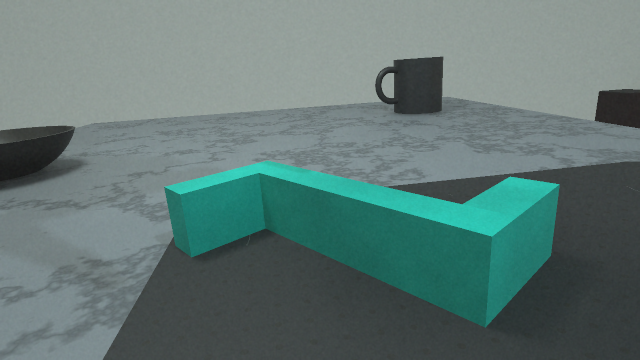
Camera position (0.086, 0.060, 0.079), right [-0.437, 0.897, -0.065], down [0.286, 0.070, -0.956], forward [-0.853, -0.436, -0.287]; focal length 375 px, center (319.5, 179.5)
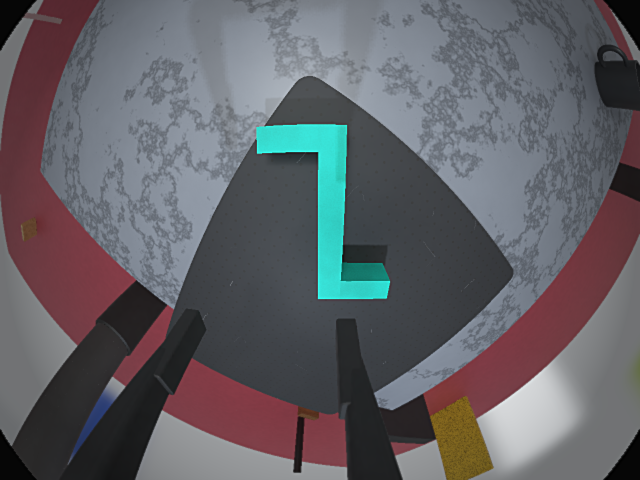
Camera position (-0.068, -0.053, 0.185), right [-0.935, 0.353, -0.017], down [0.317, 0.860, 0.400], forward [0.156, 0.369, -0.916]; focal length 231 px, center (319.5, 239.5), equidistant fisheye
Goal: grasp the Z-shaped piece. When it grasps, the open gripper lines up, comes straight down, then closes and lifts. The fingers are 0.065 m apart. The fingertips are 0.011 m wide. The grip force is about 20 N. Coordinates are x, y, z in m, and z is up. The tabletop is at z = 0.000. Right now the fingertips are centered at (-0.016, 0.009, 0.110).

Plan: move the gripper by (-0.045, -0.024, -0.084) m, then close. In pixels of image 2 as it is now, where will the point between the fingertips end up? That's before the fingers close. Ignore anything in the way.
(333, 200)

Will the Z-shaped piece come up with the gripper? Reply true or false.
true
